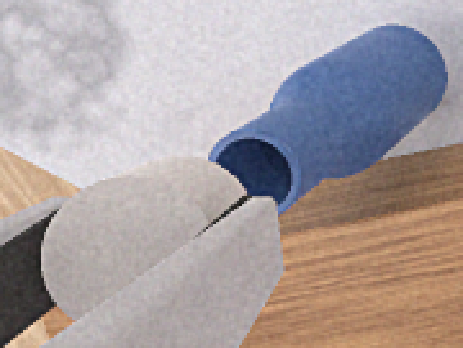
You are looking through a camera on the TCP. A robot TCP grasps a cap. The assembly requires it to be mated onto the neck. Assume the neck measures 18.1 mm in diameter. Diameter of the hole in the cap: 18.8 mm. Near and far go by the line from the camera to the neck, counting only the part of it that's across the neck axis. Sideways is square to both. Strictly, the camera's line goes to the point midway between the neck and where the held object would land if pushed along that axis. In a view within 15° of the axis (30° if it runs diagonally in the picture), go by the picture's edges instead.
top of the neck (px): (252, 175)
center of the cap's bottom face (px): (179, 226)
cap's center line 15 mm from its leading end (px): (139, 249)
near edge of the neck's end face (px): (289, 149)

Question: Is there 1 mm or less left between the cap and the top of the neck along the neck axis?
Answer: no
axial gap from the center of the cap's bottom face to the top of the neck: 25.0 mm
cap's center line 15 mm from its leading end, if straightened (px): (123, 265)
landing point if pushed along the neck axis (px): (253, 174)

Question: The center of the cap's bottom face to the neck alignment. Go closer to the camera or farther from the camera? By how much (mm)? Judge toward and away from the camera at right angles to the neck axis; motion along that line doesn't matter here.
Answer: farther, 0.2 mm

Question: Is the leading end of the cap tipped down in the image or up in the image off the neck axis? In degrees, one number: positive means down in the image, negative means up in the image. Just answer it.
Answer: 2

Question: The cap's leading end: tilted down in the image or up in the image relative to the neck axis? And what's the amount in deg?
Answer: down, 2°

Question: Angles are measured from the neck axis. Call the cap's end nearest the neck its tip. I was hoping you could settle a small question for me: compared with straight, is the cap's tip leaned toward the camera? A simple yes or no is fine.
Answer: No
